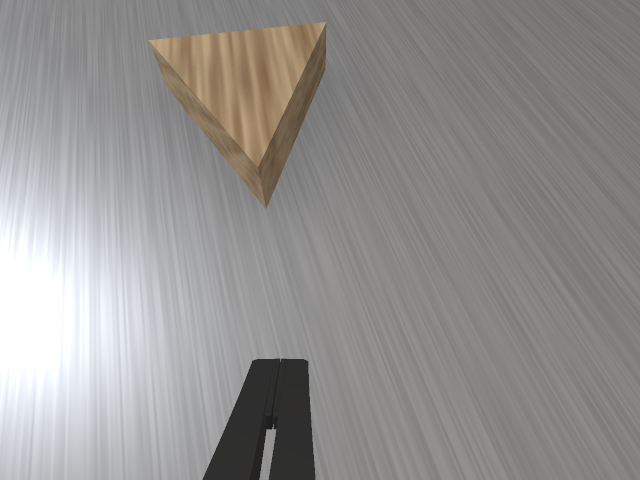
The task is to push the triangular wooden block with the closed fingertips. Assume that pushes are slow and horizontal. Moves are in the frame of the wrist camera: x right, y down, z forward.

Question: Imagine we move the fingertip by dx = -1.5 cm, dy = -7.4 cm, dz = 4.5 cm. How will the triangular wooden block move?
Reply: It slides along with almost no turn.

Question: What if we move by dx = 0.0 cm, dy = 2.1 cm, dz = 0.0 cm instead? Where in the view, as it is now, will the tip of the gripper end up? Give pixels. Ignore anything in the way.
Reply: (281, 445)

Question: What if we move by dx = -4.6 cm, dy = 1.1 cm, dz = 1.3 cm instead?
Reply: (128, 387)

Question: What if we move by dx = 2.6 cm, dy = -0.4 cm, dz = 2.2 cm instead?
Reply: (369, 328)

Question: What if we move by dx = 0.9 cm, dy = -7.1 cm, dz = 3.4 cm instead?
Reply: (315, 128)

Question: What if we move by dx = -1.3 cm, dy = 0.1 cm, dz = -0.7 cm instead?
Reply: (223, 376)

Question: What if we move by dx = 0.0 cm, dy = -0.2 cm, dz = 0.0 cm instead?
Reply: (281, 355)
